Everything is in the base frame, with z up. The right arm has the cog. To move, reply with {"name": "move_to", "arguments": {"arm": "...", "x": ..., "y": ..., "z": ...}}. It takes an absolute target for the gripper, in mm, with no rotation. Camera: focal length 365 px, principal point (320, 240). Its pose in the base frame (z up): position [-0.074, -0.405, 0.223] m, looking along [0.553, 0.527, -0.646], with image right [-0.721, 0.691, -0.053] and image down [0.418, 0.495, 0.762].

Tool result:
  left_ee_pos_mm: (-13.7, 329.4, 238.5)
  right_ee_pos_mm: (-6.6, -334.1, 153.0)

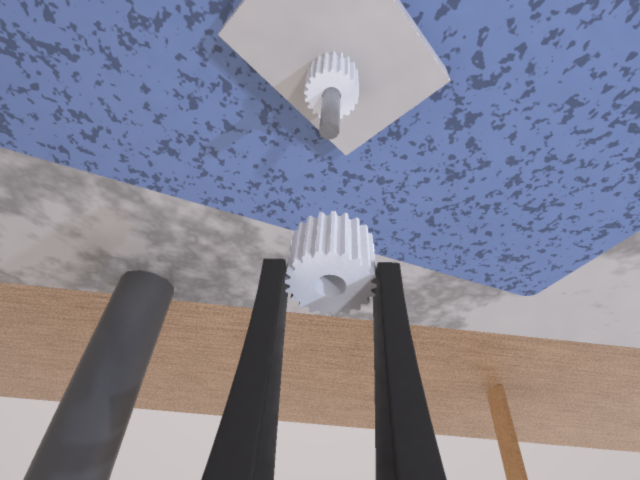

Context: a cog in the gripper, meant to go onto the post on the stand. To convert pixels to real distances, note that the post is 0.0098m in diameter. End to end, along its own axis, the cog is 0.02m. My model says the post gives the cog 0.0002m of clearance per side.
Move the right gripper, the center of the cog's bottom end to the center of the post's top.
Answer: {"name": "move_to", "arguments": {"arm": "right", "x": -5.0, "y": -337.6, "z": 83.5}}
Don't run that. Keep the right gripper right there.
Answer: {"name": "move_to", "arguments": {"arm": "right", "x": -6.6, "y": -334.1, "z": 153.0}}
